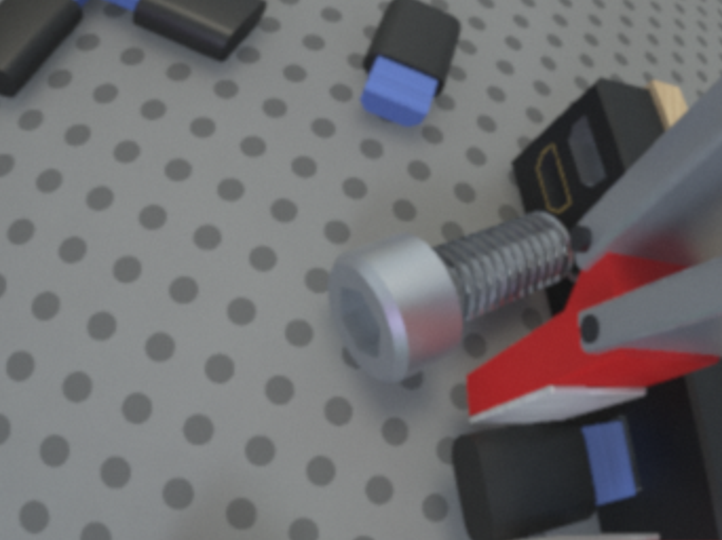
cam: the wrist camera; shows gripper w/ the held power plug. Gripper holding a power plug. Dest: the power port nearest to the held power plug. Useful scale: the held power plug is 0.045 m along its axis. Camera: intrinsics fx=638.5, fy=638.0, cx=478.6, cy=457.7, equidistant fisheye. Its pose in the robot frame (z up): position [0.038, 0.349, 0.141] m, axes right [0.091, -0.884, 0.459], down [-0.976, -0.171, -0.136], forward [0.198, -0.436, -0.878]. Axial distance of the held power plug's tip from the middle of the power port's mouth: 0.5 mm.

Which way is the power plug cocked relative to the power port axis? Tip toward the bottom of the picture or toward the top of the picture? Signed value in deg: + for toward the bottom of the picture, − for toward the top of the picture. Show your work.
Tip at (617, 459)
30 mm back along its center line: (525, 480)
If it were straight, that would be at (520, 482)
The difference has a component of 0.8 px toward the top of the picture
At about 4.41 px/mm, that's 0.8 / 4.41 = 0.2 mm
Its rear end leans asin(0.2 / 30) = 0° that way
Answer: 0
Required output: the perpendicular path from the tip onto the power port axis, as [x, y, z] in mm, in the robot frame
[0.9, 0.3, 1.5]
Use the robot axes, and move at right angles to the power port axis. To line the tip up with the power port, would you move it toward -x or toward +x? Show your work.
Move toward the bottom of the picture ≈ -0.9 mm, along [-0.94, -0.34, 0.01]
Move further from the camera ≈ -1.5 mm, along [-0.01, 0.00, -1.00]
x: -0.9 × -0.94 + -1.5 × -0.01 = 0.9 mm
Answer: +x
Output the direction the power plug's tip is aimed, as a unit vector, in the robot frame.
[0.33, -0.94, -0.07]
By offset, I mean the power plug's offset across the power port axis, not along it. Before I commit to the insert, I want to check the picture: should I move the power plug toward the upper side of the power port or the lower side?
Move it toward the upper side in the picture.
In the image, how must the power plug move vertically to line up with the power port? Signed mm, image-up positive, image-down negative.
+0.9 mm
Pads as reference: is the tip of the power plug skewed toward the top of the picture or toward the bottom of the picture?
up
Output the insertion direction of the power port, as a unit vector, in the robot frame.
[0.34, -0.94, 0.00]
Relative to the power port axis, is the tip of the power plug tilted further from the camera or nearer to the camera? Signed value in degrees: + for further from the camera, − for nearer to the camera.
4
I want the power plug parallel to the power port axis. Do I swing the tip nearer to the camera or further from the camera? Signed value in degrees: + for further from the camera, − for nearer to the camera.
-4
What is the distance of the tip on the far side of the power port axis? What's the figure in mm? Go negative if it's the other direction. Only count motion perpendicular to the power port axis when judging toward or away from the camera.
1.5
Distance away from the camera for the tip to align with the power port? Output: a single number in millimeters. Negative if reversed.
-1.5
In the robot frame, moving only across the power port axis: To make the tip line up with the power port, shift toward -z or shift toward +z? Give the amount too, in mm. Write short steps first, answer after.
Move toward the bottom of the picture ≈ -0.9 mm, along [-0.94, -0.34, 0.01]
Move further from the camera ≈ -1.5 mm, along [-0.01, 0.00, -1.00]
z: -0.9 × 0.01 + -1.5 × -1.0 = 1.5 mm
Answer: +z, 1.5 mm
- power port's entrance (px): (622, 454)
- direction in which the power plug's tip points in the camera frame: [0.83, -0.15, 0.54]
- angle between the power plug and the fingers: 83°
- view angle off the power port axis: 49°
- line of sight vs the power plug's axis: 45°
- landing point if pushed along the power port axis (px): (619, 459)
